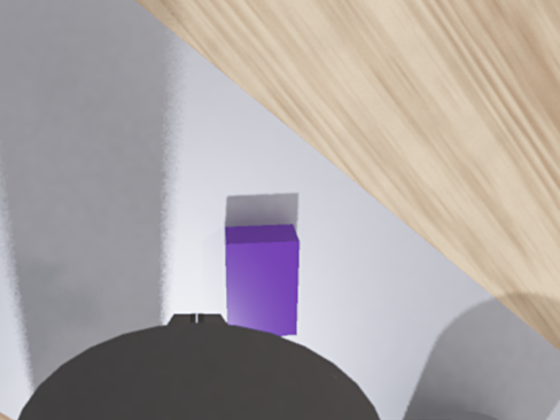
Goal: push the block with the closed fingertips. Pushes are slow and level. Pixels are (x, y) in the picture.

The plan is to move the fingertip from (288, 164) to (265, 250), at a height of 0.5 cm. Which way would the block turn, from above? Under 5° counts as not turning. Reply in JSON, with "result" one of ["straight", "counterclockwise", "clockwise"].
{"result": "straight"}
